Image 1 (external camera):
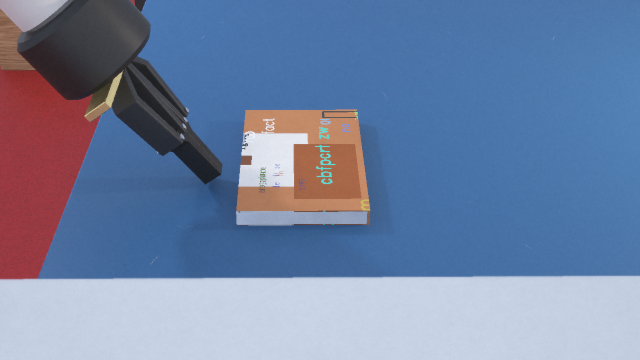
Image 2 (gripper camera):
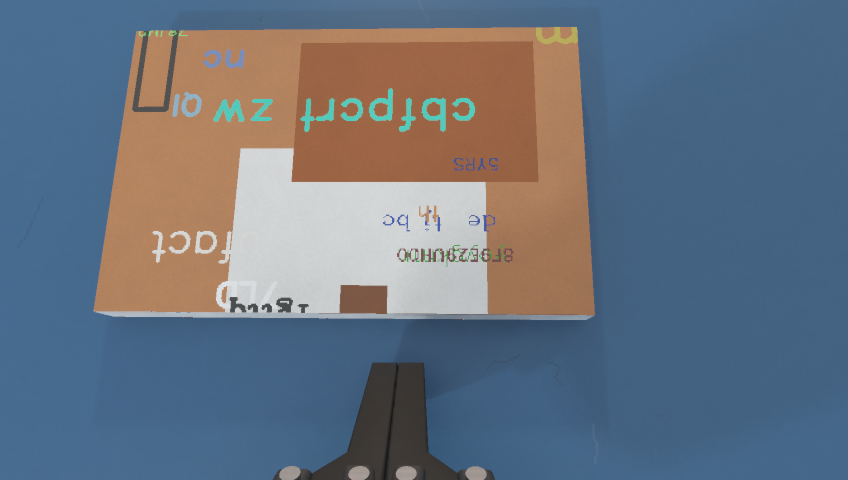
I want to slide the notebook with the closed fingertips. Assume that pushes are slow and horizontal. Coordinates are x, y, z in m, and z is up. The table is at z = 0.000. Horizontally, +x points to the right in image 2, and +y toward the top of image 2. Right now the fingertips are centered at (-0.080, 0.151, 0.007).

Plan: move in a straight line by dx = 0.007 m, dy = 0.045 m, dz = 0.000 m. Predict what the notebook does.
It slides, and turns counterclockwise by about 10° (seen from above).

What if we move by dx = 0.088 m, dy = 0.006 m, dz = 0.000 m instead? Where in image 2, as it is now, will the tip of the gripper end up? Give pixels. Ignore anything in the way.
(694, 364)

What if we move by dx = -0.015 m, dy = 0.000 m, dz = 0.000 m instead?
(348, 385)

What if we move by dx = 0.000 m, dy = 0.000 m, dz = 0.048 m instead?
(383, 382)
